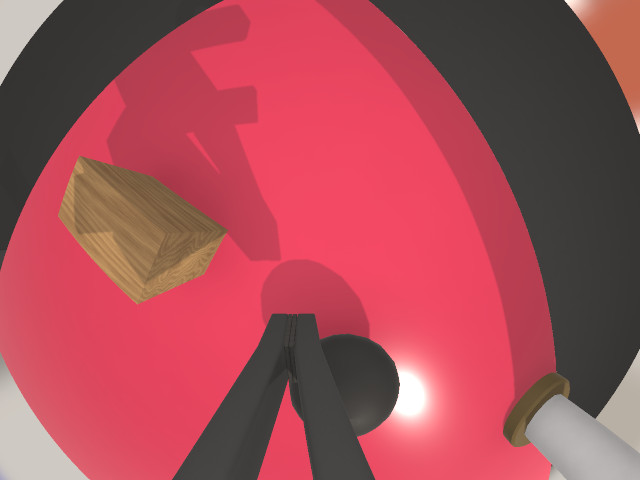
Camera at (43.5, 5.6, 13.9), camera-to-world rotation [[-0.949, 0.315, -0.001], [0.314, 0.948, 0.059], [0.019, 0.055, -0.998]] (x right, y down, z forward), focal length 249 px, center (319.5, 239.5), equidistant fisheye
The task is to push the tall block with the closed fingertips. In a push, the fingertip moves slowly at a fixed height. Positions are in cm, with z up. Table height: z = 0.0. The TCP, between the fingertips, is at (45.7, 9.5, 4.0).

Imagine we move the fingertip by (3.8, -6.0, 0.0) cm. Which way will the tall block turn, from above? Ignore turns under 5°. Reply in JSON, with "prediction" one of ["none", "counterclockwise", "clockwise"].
{"prediction": "counterclockwise"}
